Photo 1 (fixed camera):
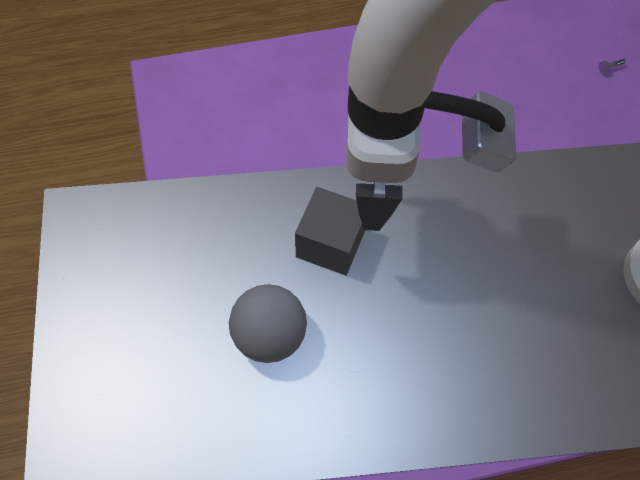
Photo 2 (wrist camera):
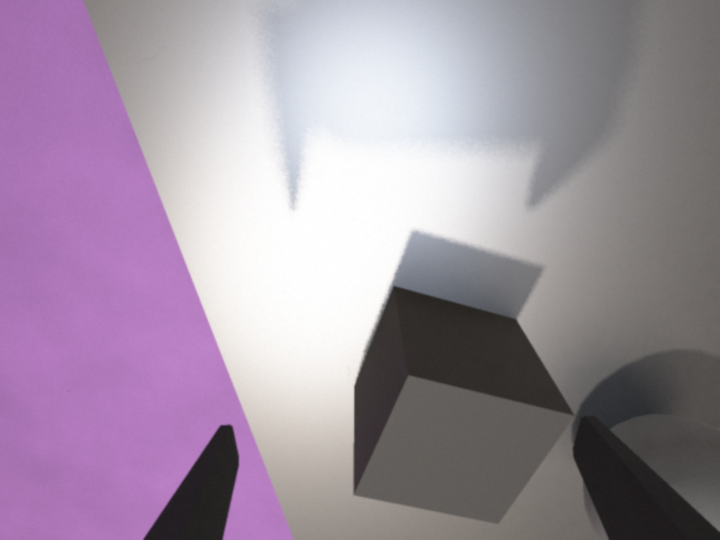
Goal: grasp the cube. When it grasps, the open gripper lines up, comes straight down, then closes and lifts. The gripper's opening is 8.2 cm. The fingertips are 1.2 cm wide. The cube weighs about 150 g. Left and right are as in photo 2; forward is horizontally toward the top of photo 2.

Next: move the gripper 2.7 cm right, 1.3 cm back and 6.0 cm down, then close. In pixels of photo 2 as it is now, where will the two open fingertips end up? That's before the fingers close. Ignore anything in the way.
[351, 338] and [567, 333]

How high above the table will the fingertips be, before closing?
1.9 cm

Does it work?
Yes.

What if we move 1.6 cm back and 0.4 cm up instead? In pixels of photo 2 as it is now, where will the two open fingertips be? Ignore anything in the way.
[240, 501] and [569, 493]

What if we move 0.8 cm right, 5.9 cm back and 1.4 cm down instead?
[293, 536] and [542, 530]

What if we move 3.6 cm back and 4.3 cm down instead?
[277, 418] and [501, 413]
